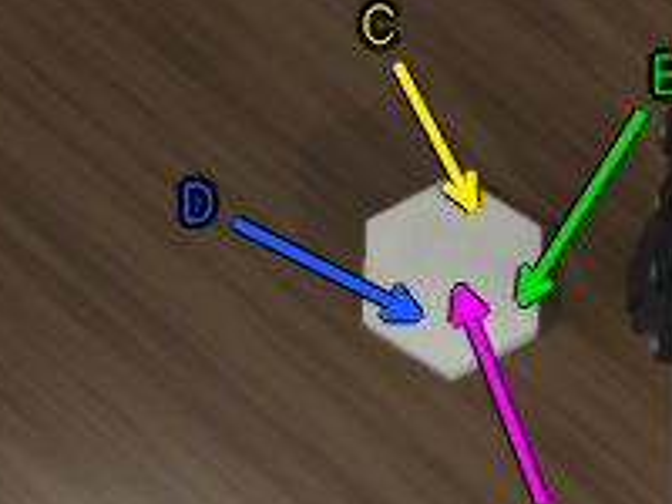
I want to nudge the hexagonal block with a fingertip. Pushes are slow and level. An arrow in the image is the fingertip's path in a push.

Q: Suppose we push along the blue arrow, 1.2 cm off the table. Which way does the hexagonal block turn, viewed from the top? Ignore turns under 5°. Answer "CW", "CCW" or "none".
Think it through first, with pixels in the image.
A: The push goes from (238, 224) to (415, 314).
In the image, it goes mostly right.
The center of mass is at (453, 280).
The push's line passes below the center of mass.
Pushing right, below the center of mass, turns it counterclockwise.
Answer: CCW
